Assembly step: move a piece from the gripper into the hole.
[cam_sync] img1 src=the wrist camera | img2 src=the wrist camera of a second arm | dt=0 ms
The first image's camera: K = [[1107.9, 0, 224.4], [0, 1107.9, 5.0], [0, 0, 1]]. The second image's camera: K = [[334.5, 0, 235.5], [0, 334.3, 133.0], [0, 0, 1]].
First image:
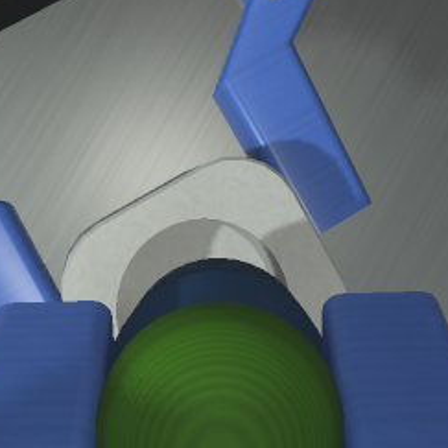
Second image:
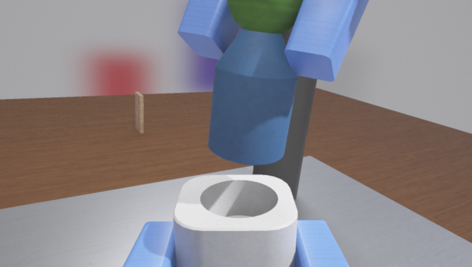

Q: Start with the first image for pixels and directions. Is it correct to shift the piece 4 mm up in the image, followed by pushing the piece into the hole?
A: No. Swing the piece's rear end 7° right, pivoting on its leading end. Then make that move, and guide it straight in.
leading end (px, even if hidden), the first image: (218, 354)
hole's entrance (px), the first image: (204, 308)
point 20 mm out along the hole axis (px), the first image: (228, 324)
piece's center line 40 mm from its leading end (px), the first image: (220, 438)
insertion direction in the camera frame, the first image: [-0.14, 0.19, 0.97]
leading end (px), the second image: (245, 149)
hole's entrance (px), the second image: (239, 196)
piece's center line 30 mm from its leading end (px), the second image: (262, 27)
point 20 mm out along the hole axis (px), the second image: (238, 122)
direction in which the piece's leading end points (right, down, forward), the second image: [-0.12, 0.93, 0.35]
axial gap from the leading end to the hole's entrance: 12 mm
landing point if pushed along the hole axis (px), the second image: (245, 190)
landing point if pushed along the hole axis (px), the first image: (204, 341)
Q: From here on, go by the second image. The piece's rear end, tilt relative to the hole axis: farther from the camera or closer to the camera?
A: closer
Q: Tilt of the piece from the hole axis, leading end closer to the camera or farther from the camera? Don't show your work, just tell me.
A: farther
